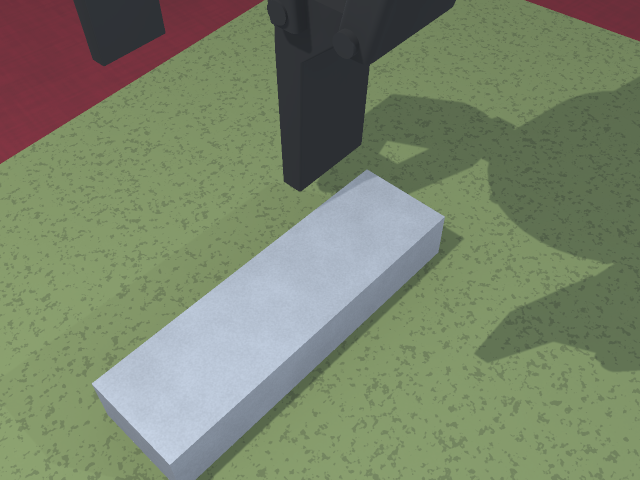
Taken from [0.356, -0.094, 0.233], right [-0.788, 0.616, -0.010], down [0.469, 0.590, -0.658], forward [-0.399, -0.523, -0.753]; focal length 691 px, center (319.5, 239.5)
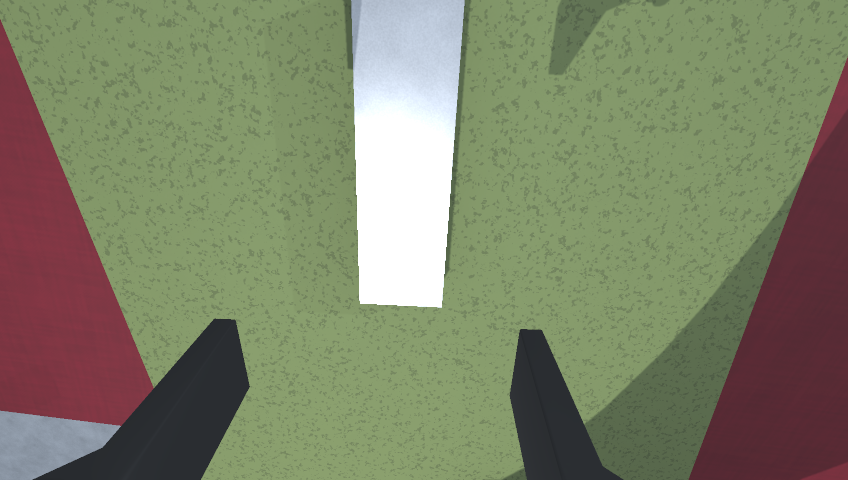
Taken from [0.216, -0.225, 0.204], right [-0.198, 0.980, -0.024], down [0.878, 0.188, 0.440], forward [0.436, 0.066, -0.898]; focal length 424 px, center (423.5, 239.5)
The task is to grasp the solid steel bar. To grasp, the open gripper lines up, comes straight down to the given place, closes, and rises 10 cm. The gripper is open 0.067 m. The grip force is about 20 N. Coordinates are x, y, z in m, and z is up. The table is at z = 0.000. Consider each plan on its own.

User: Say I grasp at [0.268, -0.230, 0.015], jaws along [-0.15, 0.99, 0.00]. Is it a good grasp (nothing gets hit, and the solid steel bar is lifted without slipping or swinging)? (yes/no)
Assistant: yes

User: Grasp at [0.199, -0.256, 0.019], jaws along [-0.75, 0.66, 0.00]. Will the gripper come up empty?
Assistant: Yes.

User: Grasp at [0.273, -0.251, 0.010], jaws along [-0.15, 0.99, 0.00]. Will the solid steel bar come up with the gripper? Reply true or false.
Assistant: false

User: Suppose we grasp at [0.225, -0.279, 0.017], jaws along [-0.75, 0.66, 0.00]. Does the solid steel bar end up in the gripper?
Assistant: No

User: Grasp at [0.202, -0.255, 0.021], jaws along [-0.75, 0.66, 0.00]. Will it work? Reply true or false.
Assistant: false

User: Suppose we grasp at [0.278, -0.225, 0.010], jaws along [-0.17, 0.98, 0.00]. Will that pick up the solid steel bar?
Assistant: Yes.

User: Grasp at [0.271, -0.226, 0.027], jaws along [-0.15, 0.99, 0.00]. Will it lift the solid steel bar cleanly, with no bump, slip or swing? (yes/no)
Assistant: no

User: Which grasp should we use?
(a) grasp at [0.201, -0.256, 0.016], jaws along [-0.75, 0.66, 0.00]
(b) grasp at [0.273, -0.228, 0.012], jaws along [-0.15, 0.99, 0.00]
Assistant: (b)

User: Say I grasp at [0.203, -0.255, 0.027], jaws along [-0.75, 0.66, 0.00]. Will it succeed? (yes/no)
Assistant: no

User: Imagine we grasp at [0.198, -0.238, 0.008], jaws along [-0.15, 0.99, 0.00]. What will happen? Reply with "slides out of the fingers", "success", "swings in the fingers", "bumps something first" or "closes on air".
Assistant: swings in the fingers
